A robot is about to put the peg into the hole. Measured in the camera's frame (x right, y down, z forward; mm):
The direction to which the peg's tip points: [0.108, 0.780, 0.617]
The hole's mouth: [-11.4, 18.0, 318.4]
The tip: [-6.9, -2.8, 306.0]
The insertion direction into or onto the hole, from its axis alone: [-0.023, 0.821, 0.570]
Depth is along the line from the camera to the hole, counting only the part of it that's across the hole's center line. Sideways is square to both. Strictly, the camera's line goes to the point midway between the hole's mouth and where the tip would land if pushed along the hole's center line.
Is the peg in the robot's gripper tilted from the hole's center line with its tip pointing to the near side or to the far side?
Far side

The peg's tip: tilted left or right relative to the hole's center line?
Right

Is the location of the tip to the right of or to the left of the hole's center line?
Right

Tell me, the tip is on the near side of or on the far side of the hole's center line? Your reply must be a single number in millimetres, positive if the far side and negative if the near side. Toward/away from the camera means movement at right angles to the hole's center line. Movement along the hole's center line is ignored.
1.6
